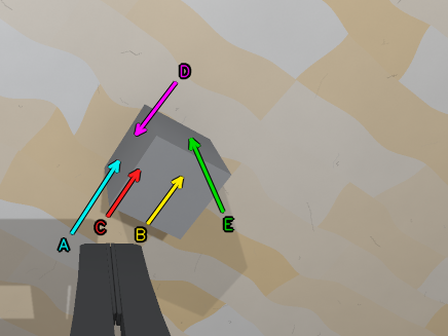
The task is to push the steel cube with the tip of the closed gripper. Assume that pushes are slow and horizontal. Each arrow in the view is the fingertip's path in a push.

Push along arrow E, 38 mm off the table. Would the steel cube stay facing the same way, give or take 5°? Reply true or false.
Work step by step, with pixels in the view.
The push goes from (222, 211) to (191, 139).
In the view, it goes mostly up.
The center of mass is at (162, 170). Projected to the push's height, it's at (166, 182).
The push's line passes right of the center of mass.
Pushing up, right of the center of mass, turns it counterclockwise.
Answer: false
